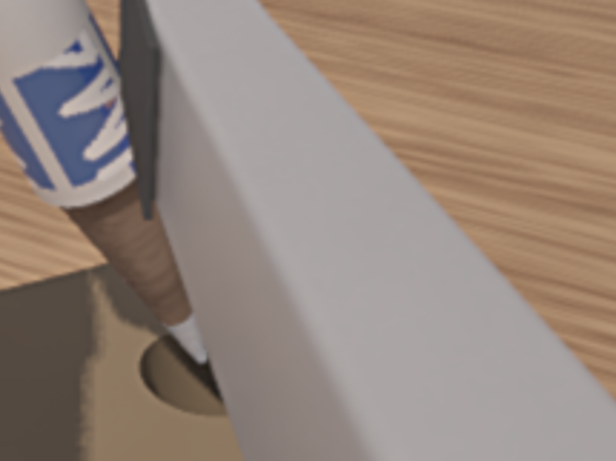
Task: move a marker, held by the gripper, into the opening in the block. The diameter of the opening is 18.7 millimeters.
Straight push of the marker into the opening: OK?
No. Tilt the marker's upper end 23 deg to the right and 13 deg away from the viewer, pivoting on its bottom. Move the marker 1.0 mm to the right. Then slide it straight in.
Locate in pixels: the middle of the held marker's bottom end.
(201, 357)
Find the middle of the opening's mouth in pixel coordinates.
(208, 370)
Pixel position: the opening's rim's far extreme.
(210, 329)
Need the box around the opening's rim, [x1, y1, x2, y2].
[139, 328, 278, 416]
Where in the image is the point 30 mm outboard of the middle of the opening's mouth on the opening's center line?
(218, 173)
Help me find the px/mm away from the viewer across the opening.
4.6
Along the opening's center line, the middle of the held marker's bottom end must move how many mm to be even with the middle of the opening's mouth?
2.0 mm
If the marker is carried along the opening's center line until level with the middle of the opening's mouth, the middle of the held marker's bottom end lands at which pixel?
(201, 370)
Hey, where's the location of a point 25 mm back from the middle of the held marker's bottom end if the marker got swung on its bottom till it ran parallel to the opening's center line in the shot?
(210, 193)
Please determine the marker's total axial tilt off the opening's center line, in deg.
26 deg
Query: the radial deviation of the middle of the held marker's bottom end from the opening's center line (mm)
1.0 mm
